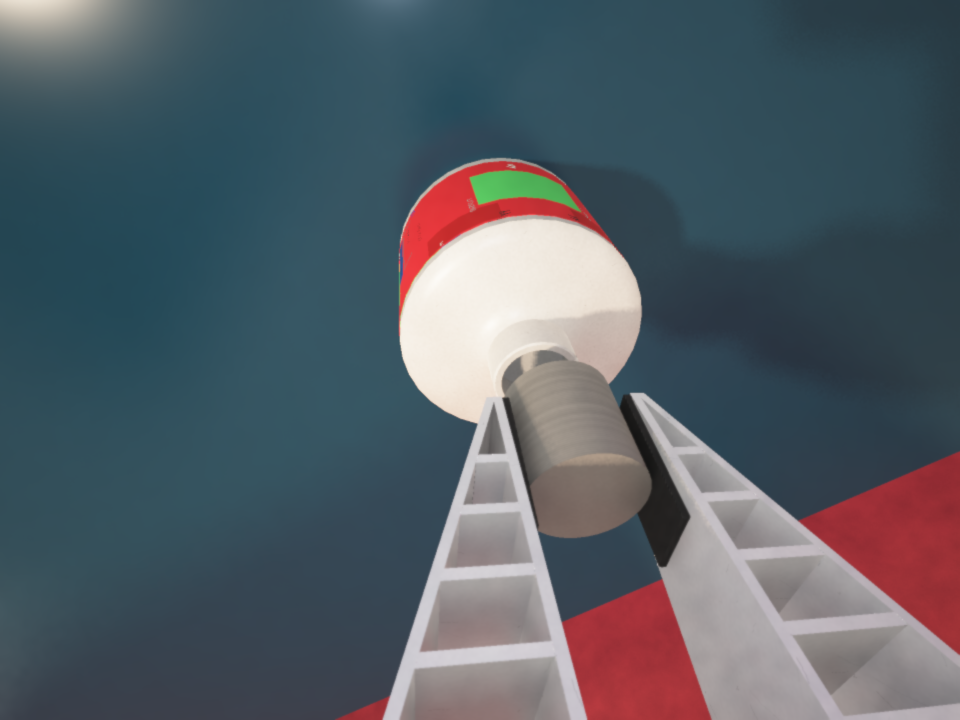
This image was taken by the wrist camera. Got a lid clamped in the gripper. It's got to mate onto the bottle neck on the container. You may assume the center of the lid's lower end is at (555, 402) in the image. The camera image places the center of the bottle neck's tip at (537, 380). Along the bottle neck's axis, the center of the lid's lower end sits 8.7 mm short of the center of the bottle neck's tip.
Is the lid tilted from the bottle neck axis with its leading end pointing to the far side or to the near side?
near side
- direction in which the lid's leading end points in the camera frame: [-0.11, -0.61, 0.78]
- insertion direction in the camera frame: [-0.12, -0.58, 0.80]
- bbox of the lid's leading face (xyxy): [501, 359, 608, 440]
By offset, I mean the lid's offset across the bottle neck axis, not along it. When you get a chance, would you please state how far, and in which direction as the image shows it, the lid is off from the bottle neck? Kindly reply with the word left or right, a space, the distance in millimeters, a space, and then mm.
right 2.5 mm
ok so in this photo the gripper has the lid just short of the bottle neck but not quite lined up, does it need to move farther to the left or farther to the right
farther to the left
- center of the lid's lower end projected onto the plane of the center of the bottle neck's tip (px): (548, 381)
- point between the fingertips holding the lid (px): (561, 420)
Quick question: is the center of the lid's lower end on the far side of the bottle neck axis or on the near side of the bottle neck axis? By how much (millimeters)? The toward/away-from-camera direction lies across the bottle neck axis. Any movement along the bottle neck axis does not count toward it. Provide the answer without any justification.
1.7 mm to the far side
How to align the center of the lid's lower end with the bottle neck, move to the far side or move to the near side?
near side
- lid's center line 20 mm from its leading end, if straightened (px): (576, 460)
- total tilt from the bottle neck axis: 2.1 degrees
